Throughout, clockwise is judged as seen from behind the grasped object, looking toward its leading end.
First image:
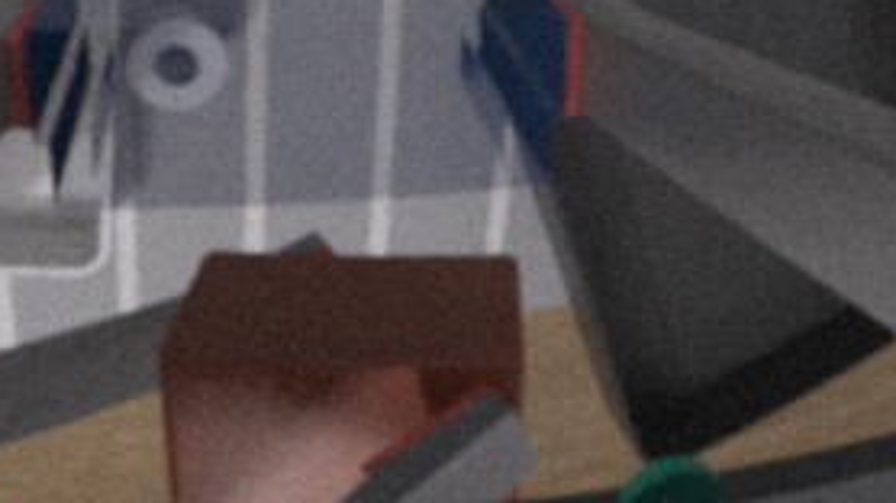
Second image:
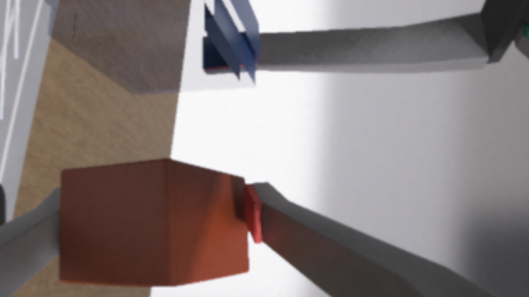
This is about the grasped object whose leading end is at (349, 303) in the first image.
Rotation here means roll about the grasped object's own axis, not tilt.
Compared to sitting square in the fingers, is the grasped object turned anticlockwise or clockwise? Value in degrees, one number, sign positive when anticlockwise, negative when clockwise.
+30
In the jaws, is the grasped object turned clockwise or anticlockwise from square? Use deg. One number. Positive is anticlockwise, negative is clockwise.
+30
